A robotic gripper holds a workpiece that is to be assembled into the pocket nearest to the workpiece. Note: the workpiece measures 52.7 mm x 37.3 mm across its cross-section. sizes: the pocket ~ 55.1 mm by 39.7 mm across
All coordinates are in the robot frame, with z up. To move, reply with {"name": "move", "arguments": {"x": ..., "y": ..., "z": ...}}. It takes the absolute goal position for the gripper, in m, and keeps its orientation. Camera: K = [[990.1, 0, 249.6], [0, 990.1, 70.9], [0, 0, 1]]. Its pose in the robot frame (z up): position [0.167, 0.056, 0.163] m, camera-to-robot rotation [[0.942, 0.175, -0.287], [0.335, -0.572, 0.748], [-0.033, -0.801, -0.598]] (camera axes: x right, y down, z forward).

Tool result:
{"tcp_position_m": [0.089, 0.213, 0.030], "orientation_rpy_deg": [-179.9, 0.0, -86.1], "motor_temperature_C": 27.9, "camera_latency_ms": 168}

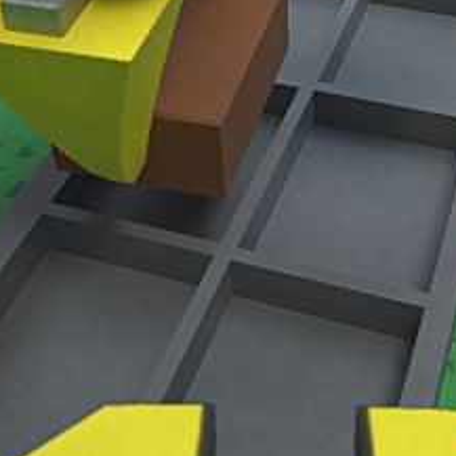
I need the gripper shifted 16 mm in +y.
{"name": "move", "arguments": {"x": 0.089, "y": 0.229, "z": 0.030}}

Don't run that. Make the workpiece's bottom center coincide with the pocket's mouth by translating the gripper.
{"name": "move", "arguments": {"x": 0.089, "y": 0.213, "z": 0.020}}
